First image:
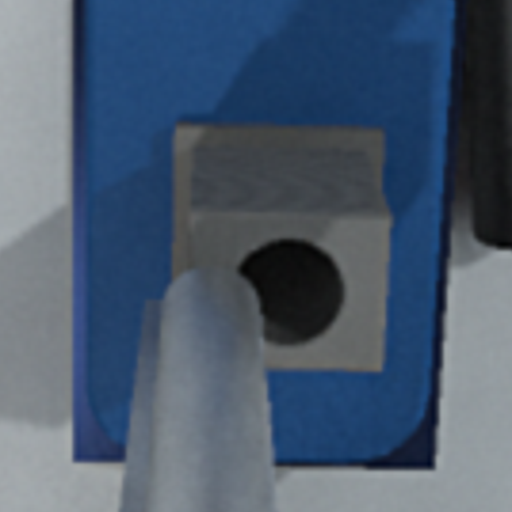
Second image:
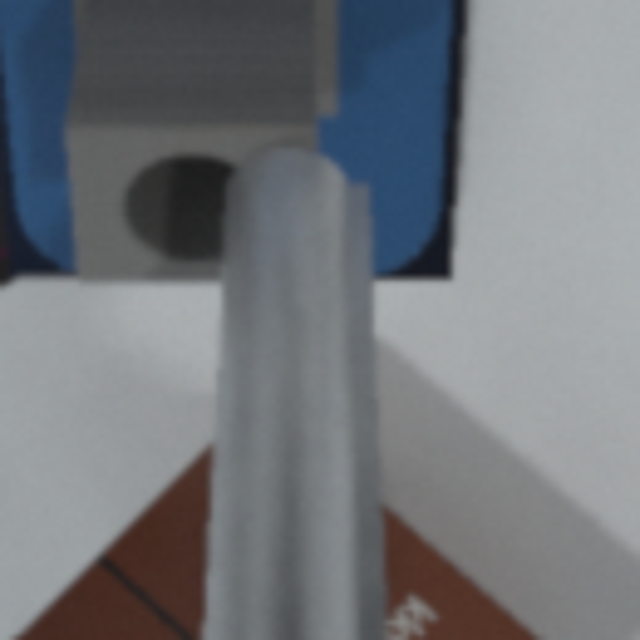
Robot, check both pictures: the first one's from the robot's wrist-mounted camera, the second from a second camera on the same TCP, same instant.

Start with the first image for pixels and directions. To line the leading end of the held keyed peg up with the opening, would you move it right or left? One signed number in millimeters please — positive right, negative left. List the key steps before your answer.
Leading end at [210, 311], opening at [287, 293]
Gap along the axis ≈ 0.1 mm
Pushed straight in, it lands at [210, 310]
Its miss has a component of 77.9 px left
Scale that way ≈ 10.78 px/mm
Offset = 77.9 / 10.78 = 7.2 mm
Answer: 7.2
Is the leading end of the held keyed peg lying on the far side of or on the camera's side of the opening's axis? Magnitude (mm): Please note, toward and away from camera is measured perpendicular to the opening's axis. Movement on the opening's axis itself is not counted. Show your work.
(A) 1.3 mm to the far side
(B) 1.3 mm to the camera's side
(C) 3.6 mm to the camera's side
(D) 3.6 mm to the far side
The first image: leading end at [210, 311], opening at [287, 293]
The second image: leading end at [287, 193], opening at [193, 210]
Let g be the gap along the axis, d the offset away from the first image's camera, and s the offset to the right in the first image
s ≈ -7.2 mm
In the first image it looks 0.7 mm out along the axis: 0.35 g + 0.93 d + 0.07 s = 0.7
In the second image it looks -1.8 mm out along the axis: 0.64 g - 0.75 d + 0.13 s = -1.8
Solving: g = 0.1 mm, d = 1.3 mm
Answer: A
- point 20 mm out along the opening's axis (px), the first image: [300, 380]
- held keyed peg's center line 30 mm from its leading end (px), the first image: [210, 456]
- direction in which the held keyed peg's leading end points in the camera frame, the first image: [0.02, -0.25, 0.97]
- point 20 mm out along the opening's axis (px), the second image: [181, 401]
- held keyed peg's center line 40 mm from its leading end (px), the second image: [283, 623]
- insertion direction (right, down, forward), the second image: [0.00, -0.58, 0.81]
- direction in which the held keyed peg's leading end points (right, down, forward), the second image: [0.00, -0.58, 0.81]
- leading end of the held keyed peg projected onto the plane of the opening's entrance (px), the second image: [287, 191]
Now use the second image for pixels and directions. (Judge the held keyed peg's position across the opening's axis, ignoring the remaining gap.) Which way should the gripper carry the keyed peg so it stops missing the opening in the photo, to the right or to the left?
It should carry it to the left.
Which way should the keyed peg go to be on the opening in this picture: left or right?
left
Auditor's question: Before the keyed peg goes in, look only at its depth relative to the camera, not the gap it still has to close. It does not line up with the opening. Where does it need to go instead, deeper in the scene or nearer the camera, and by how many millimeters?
Deeper in the scene, 2.2 mm
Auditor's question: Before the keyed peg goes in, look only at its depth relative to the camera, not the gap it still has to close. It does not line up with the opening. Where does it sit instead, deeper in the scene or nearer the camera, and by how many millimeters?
Nearer the camera, 2.2 mm
